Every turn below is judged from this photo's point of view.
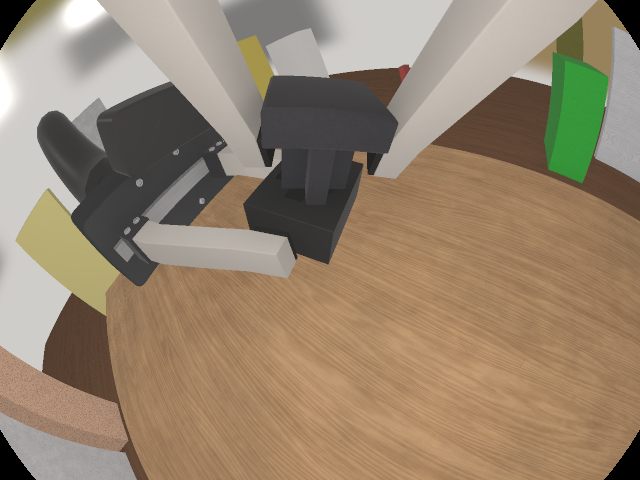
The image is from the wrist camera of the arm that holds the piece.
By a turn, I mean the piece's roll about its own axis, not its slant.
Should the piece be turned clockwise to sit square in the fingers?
Yes
